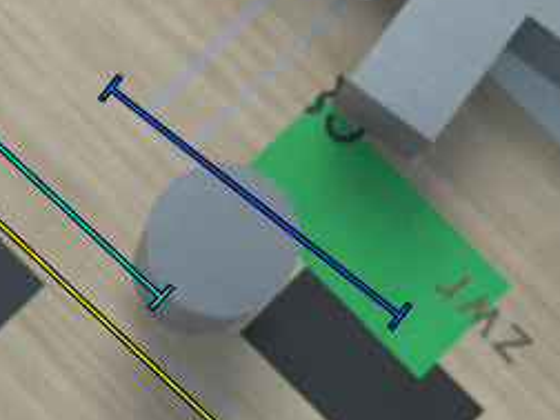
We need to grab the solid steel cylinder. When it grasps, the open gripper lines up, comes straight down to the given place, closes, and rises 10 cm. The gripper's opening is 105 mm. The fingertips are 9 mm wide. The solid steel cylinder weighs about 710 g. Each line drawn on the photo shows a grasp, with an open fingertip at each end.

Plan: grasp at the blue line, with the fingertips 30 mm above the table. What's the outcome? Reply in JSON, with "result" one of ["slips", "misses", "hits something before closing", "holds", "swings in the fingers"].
{"result": "slips"}
